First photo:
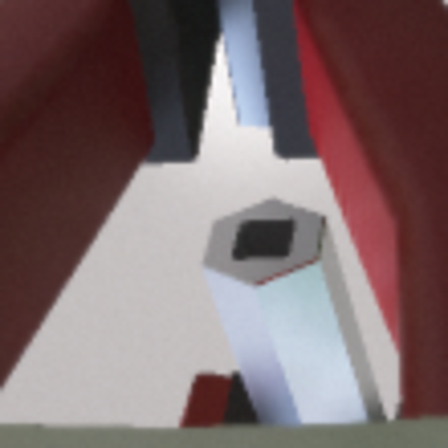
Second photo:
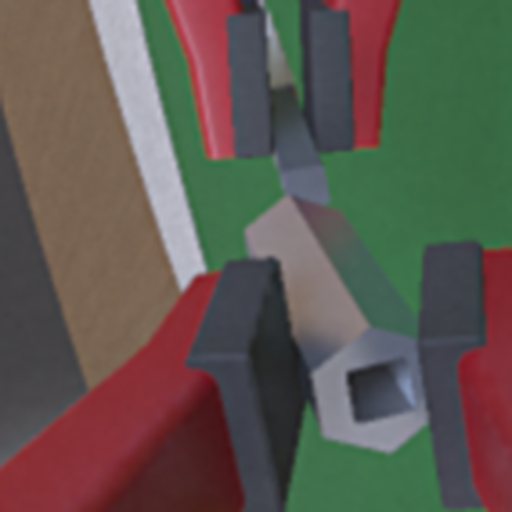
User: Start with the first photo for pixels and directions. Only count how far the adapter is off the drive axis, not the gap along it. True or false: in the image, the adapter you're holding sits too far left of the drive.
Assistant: True
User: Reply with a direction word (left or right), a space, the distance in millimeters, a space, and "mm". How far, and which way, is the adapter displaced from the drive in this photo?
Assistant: left 3.6 mm
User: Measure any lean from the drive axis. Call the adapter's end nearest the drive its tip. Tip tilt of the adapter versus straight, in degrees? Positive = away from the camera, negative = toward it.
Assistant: +2.9°
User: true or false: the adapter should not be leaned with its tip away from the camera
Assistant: true
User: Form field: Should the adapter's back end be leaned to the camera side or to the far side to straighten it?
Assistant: The back end should be leaned 2.9° to the far side.
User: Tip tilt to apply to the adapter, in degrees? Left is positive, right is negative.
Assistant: -4.5°
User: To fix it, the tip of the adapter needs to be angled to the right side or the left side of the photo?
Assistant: It needs to be angled to the right side.
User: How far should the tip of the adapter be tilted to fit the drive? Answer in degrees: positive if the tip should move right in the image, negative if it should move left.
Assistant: +4.5°
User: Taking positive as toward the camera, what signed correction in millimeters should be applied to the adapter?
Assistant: +1.2 mm
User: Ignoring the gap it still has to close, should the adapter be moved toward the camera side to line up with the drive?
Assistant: Yes
